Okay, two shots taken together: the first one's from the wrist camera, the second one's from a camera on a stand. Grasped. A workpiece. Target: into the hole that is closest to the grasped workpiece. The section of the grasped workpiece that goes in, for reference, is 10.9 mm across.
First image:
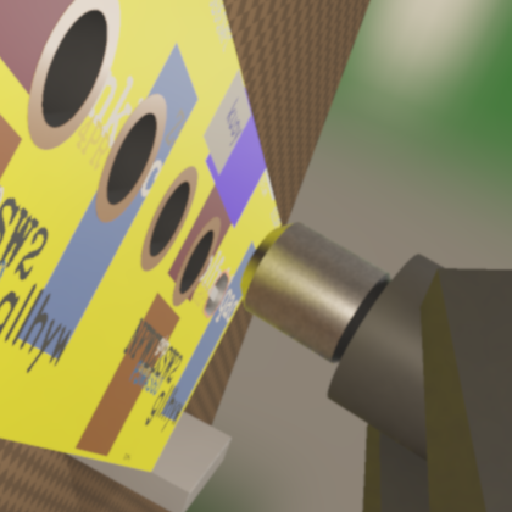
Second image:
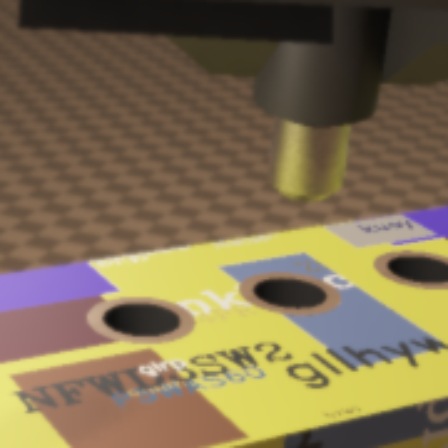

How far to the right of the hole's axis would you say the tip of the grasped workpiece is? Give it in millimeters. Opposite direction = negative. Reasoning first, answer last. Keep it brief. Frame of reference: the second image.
Tip at (303, 189), hole at (289, 293)
Gap along the axis ≈ 19.1 mm
Pushed straight in, it lands at (291, 307)
Its miss has a component of 3.0 px to the right
Scale that way ≈ 6.63 px/mm
Offset = 3.0 / 6.63 = 0.5 mm
Final answer: 0.5
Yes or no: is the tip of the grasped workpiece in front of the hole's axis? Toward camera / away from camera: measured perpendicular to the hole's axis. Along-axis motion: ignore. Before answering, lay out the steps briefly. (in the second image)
The second image: tip at (303, 189), hole at (289, 293)
The first image: tip at (260, 258), hole at (131, 159)
Let g be the gap along the axis, d the offset away from the second image's camera, and s the offset to the right in the second image
s ≈ 0.4 mm
In the second image it looks 15.3 mm out along the axis: 0.91 g + 0.41 d = 15.3
In the first image it looks 3.8 mm across the axis (down is positive): -0.67 d + 0.74 s = 3.8
Solving: g = 19.2 mm, d = -5.2 mm
Final answer: Yes
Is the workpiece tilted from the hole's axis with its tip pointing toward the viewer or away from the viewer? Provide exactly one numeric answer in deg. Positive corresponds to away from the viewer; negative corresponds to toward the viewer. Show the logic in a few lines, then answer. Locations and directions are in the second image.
If it were straight, the workpiece would be seen about 70° from end-on
It's seen about 63° from end-on
Its tail end leans 70 - 63 = 7° toward the viewer, so its tip points away from the viewer
Final answer: 7
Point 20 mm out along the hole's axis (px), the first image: (289, 232)
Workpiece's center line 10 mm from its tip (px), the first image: (341, 307)
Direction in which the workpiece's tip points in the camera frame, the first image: [-0.79, -0.52, 0.34]
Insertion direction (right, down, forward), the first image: [-0.86, -0.44, 0.27]
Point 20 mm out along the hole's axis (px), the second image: (302, 171)
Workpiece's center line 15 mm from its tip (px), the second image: (315, 93)
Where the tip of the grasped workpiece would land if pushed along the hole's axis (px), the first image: (108, 186)
